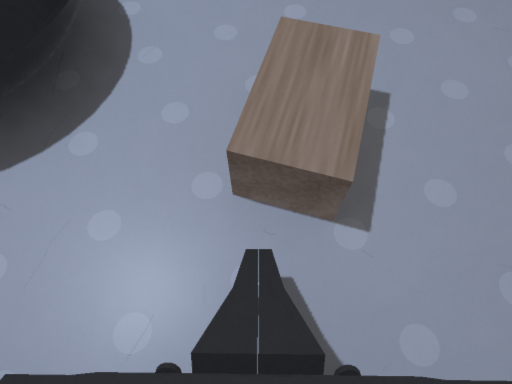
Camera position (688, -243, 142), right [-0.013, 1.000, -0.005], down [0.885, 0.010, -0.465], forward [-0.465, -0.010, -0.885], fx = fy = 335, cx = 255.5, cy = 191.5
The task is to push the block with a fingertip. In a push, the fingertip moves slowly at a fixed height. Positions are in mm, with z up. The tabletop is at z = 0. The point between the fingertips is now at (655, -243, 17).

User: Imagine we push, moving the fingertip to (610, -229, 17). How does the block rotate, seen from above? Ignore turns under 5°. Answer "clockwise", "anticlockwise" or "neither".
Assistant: neither

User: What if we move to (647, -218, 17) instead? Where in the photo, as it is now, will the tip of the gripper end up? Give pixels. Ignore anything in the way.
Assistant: (323, 247)
